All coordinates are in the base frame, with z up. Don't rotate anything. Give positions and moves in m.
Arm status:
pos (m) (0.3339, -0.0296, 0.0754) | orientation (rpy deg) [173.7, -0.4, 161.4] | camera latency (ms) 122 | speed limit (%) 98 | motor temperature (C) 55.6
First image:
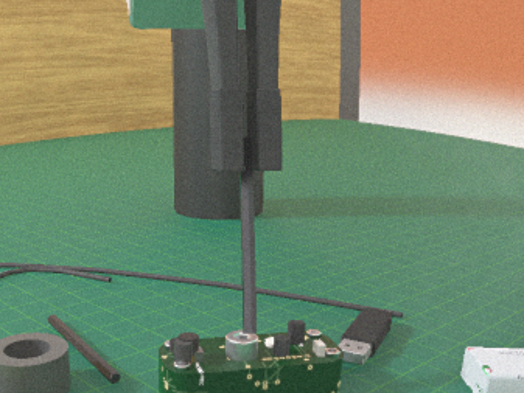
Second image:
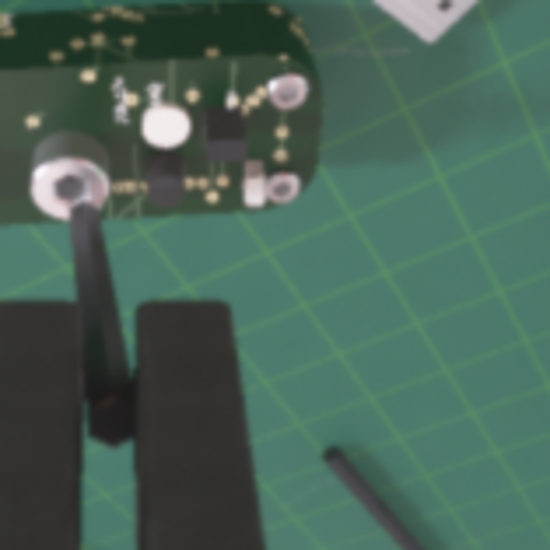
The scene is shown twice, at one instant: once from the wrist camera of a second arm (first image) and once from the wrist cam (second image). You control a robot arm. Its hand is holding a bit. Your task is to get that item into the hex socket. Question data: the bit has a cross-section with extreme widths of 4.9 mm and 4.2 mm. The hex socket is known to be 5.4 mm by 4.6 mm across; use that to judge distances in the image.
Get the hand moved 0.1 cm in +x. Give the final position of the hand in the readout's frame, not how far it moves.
(0.3349, -0.0296, 0.0754)
